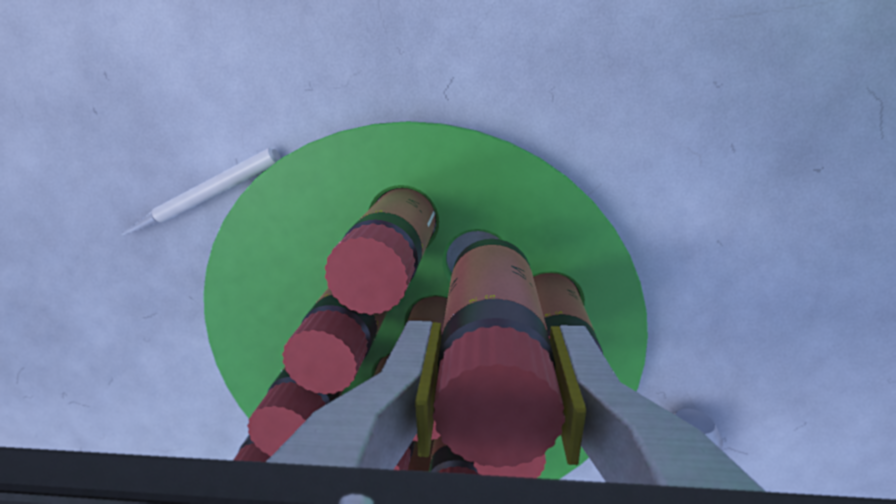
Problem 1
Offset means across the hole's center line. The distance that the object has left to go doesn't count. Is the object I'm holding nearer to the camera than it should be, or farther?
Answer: It's nearer than it should be.
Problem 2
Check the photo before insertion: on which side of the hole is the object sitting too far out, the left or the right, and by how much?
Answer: The right, 5.0 mm
